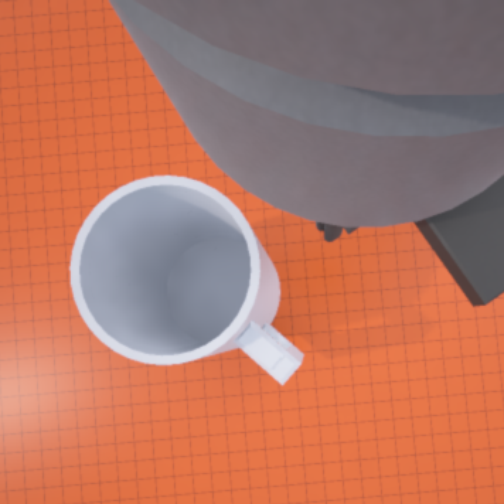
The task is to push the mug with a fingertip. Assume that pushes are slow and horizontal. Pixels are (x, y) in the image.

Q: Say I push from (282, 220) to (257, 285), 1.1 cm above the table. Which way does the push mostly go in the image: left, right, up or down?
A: down

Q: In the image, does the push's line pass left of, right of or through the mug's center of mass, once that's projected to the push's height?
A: Right of it

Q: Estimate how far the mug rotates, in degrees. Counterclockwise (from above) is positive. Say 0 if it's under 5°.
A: -15
